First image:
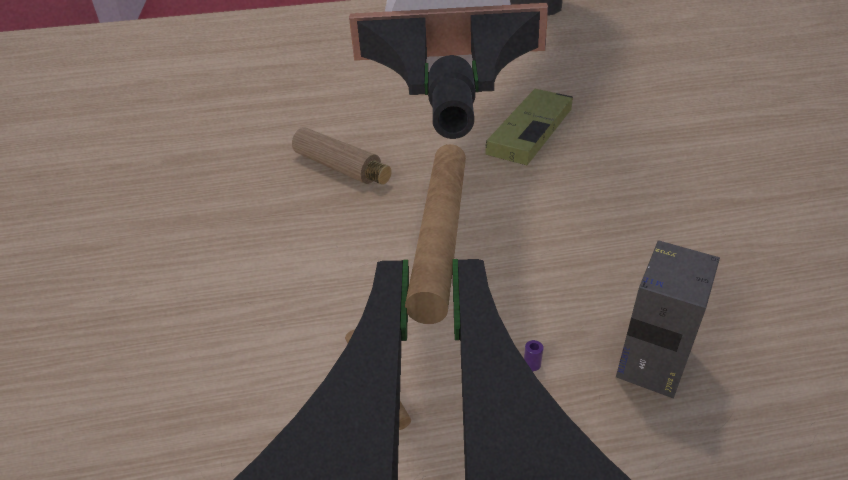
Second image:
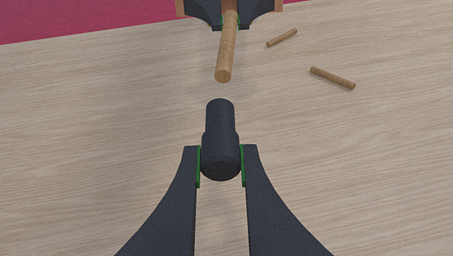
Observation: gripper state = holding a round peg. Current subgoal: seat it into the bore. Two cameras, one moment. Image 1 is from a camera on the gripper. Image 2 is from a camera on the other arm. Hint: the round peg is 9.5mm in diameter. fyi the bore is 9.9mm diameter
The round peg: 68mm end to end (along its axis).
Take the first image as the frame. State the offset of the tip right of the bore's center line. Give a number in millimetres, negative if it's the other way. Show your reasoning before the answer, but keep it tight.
Tip at x=450, y=158, bore at x=453, y=120
Gap along the axis ≈ 26.4 mm
Pushed straight in, it lands at x=448, y=119
Its miss has a component of 4.8 px left
Scale that way ≈ 2.96 px/mm
Offset = 4.8 / 2.96 = 1.6 mm
So: -1.6
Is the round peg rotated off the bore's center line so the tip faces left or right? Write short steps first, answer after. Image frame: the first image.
Tip at x=450, y=158
50 mm back along its center line: x=434, y=257
If it were straight, that would be at x=454, y=260
The difference has a component of 20.1 px left
At about 4.14 px/mm, that's 20.1 / 4.14 = 4.9 mm
Its tail end leans asin(4.9 / 50) = 6° that way, so its tip points right
So: Right
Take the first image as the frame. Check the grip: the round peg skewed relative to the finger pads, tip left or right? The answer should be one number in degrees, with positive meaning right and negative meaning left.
+6
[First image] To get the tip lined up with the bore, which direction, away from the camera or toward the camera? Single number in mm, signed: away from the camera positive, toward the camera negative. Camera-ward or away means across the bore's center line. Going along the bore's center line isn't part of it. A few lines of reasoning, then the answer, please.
The first image: tip at x=450, y=158, bore at x=453, y=120
The second image: tip at x=222, y=76, bore at x=220, y=109
Let g be the gap along the axis, d the offset away from the first image's camera, and s the offset to the right in the first image
s ≈ -1.6 mm
In the first image it looks 11.4 mm out along the axis: 0.44 g + 0.9 d + 0.01 s = 11.4
In the second image it looks 18.0 mm out along the axis: 0.67 g - 0.74 d = 18.0
Solving: g = 26.5 mm, d = -0.3 mm
So: +0.3
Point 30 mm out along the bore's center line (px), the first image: x=455, y=164
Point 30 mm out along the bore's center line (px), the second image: x=219, y=73
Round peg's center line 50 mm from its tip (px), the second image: x=229, y=29
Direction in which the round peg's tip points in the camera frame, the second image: [-0.09, 0.72, -0.69]
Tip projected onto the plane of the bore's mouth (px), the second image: x=223, y=108
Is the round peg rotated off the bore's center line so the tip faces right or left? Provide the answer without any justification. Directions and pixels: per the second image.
Left
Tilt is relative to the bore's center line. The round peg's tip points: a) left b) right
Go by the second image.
a
